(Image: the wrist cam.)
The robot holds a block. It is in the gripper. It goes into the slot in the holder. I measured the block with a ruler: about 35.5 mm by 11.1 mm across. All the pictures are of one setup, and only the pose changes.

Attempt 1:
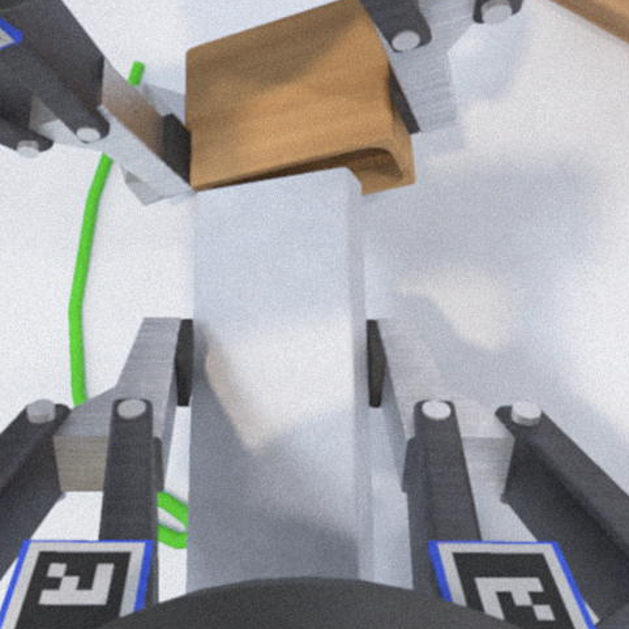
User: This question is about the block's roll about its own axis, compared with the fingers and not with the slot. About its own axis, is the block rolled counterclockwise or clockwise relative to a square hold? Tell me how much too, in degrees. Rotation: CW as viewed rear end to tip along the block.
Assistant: 25° counterclockwise
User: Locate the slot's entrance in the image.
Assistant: [303, 185]

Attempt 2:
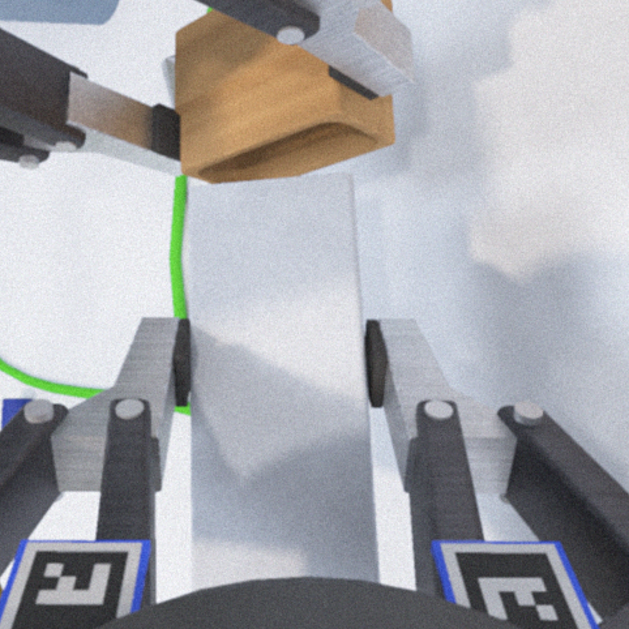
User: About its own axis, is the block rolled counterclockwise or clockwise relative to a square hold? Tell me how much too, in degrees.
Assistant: 10° counterclockwise
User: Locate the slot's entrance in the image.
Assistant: [283, 159]

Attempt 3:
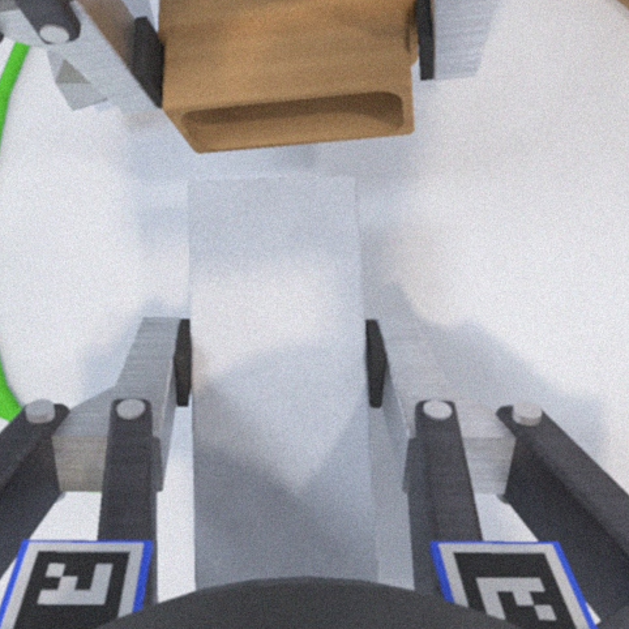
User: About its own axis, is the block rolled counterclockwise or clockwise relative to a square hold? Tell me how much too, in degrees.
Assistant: 2° counterclockwise
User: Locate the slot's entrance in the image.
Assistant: [292, 122]

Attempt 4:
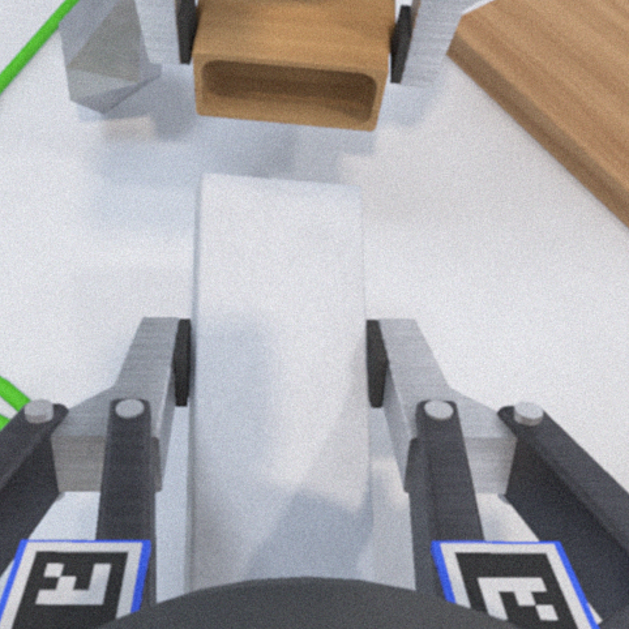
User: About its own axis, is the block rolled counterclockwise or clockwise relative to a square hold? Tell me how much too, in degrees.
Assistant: 12° clockwise
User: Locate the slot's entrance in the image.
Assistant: [287, 94]

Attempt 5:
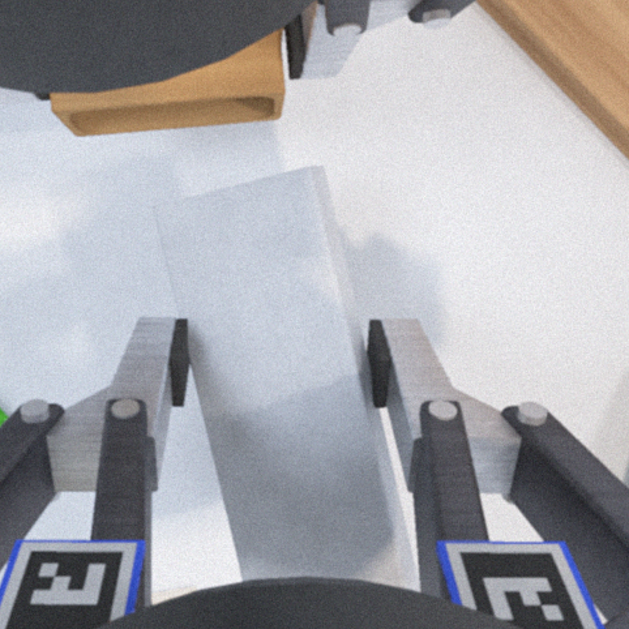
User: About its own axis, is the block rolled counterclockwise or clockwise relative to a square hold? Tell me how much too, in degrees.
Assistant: 22° counterclockwise
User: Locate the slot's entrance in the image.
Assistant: [173, 116]

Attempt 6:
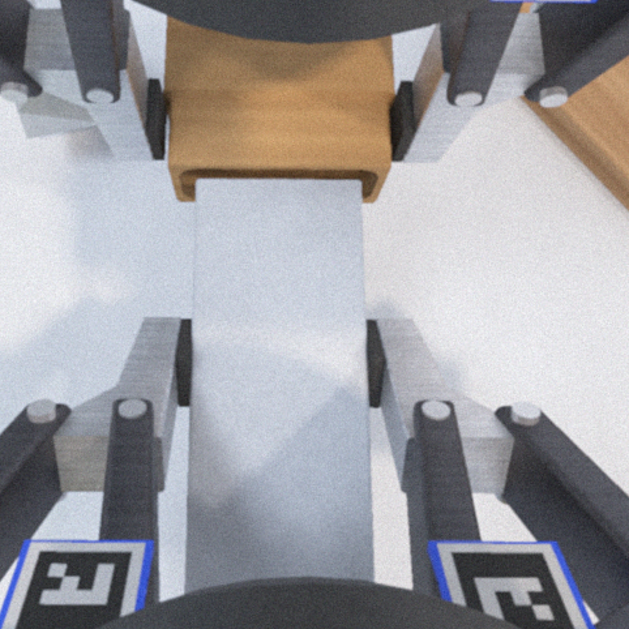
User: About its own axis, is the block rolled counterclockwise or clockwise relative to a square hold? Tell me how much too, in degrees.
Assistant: 0°
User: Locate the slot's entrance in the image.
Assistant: [278, 185]

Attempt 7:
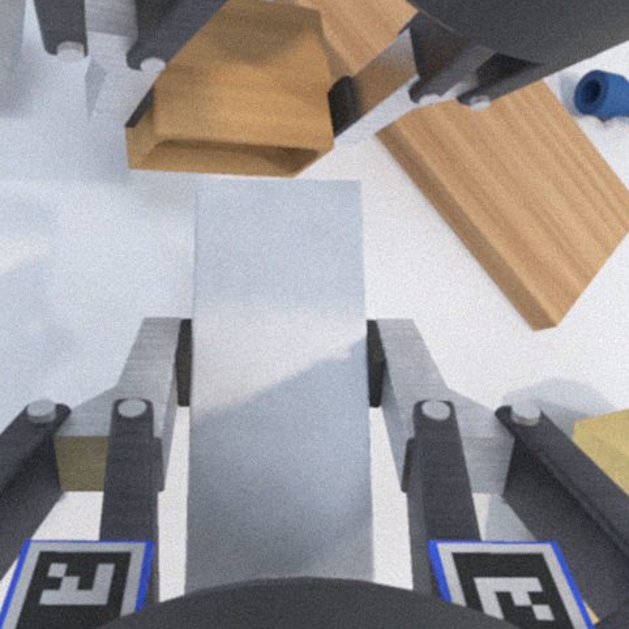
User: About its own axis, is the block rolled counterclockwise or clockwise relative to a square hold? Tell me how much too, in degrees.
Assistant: 0°
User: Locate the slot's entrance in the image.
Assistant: [232, 158]

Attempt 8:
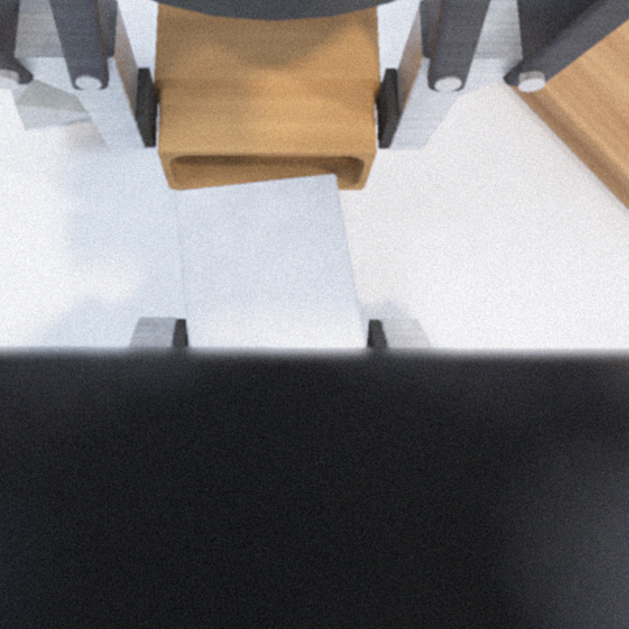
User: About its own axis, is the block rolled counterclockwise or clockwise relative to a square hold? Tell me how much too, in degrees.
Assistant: 0°
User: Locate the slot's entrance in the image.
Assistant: [266, 172]
